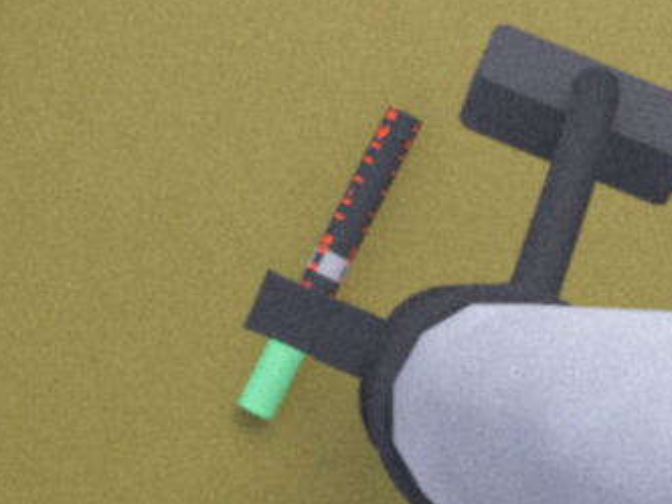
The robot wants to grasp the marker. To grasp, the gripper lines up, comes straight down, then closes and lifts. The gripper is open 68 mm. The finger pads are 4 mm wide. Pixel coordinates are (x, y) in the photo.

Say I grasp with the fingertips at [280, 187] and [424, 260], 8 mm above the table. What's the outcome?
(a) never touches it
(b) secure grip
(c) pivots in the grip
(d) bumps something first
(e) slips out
b
